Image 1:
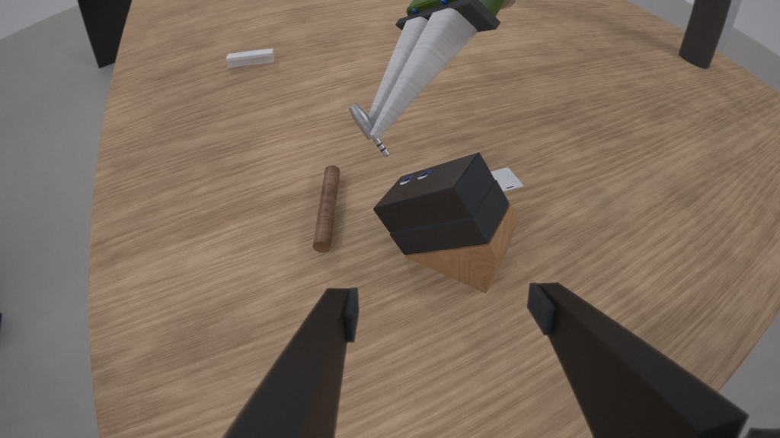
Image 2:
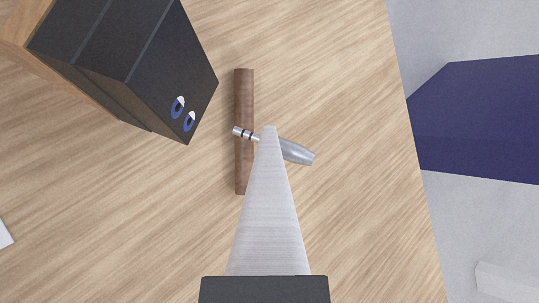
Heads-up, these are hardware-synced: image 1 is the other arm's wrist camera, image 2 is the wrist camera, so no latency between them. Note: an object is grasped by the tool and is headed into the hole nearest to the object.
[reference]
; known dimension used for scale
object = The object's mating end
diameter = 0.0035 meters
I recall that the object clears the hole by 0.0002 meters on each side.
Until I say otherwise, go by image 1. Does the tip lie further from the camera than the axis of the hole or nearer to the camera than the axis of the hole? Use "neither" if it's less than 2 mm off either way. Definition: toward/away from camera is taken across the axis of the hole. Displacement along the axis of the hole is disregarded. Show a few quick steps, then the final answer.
Image 1: tip at [387, 155], hole at [406, 179]
Image 2: tip at [232, 129], hole at [189, 121]
Let g be the gap along the axis, d the offset away from image 1's camera, and s the offset to the right in image 1
s ≈ -1.4 mm
In image 1 it looks 17.5 mm out along the axis: 0.96 g + 0.29 d = 17.5
In image 2 it looks -3.4 mm across the axis (down is positive): 0.85 d + 0.53 s = -3.4
Solving: g = 19.2 mm, d = -3.1 mm
Final answer: nearer

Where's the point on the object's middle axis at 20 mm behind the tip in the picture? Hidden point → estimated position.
[367, 127]

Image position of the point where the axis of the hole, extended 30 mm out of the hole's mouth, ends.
[378, 138]

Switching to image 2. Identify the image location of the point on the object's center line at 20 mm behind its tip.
[278, 146]

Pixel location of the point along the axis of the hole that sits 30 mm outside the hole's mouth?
[254, 146]

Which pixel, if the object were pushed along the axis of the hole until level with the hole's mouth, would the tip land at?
[191, 113]

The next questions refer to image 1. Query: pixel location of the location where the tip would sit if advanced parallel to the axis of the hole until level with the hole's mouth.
[405, 182]

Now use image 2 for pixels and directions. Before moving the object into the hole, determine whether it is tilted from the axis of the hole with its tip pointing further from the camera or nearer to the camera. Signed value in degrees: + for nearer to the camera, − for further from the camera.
+1
